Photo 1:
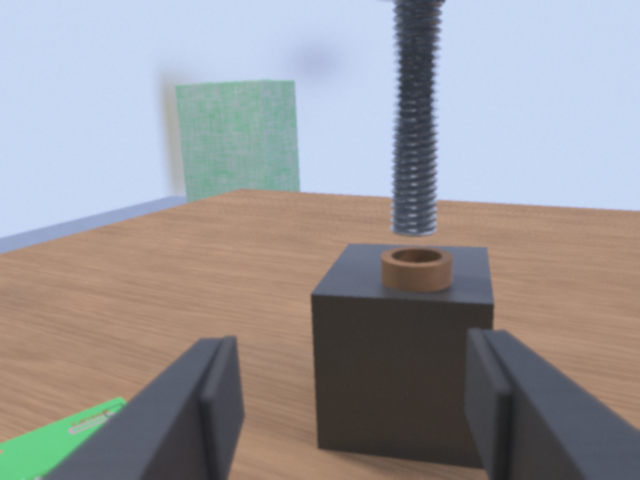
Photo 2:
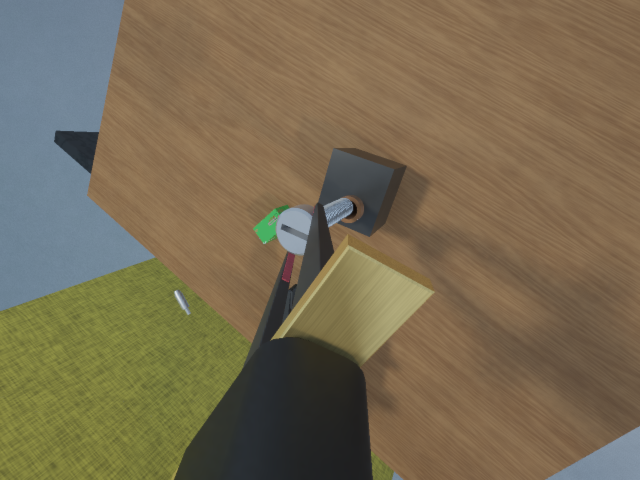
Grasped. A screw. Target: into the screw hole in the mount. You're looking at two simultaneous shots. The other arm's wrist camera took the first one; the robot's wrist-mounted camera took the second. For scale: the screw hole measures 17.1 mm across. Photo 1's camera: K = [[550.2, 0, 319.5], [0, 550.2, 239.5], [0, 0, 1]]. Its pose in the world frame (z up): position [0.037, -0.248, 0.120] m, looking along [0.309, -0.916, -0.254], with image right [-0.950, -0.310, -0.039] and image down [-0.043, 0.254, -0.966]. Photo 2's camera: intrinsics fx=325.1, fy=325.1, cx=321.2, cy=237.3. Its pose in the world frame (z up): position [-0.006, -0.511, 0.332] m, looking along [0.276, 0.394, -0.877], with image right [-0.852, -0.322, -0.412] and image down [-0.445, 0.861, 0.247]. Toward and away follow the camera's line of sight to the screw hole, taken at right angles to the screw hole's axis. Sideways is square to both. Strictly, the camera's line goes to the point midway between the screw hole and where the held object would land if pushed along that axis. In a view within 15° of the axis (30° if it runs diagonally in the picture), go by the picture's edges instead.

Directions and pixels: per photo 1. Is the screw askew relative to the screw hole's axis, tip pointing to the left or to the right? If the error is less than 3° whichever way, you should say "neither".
neither
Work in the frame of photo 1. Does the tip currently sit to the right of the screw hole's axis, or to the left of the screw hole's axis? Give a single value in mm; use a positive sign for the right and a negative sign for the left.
-1.1
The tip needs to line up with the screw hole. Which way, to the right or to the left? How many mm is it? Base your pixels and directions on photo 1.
Right, 1.1 mm
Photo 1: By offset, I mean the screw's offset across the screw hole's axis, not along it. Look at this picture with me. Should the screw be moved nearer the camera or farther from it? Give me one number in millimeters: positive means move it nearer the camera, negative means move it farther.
+3.7 mm
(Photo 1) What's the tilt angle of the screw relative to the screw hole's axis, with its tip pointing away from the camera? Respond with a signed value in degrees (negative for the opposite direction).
+0.7
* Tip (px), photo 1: (413, 231)
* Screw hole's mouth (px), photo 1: (416, 255)
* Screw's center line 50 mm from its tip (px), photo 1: (416, 78)
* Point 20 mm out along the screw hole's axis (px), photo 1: (416, 197)
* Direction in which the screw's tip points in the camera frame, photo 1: [0.03, 0.96, 0.27]
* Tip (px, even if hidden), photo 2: (344, 206)
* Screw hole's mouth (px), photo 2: (347, 209)
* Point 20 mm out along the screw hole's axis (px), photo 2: (339, 213)
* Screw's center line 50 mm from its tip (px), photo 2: (321, 219)
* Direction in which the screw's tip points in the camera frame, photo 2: [0.40, -0.26, 0.88]
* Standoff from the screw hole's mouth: 7.5 mm
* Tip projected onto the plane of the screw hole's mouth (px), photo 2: (347, 205)
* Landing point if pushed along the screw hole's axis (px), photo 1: (413, 252)
